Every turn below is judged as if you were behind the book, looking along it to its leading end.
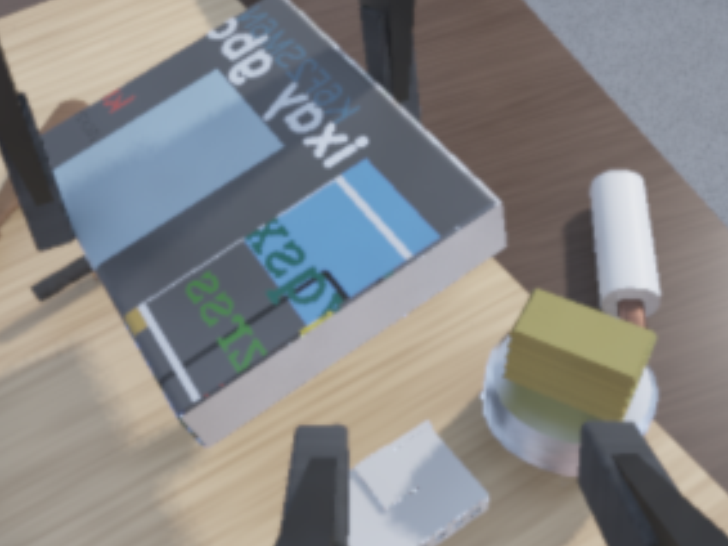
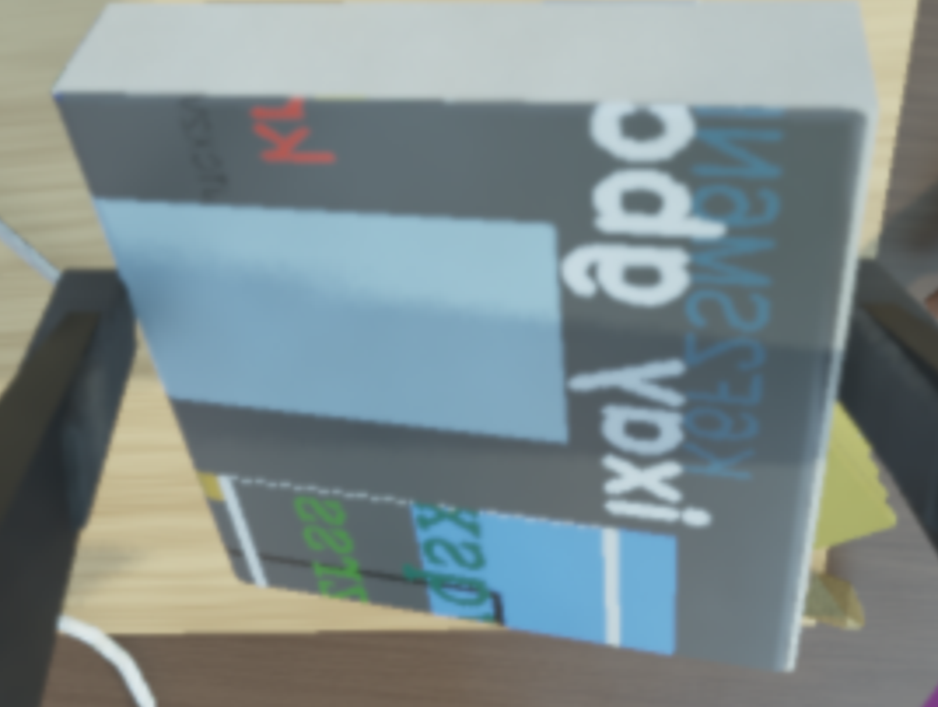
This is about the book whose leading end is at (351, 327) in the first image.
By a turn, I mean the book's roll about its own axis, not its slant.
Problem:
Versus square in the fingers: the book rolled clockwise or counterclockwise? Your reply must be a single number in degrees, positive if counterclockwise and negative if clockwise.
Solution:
-14

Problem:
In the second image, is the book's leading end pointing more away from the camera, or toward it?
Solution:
Away

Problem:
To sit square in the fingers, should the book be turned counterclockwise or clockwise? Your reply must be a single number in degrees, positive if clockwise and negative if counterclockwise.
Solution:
-14
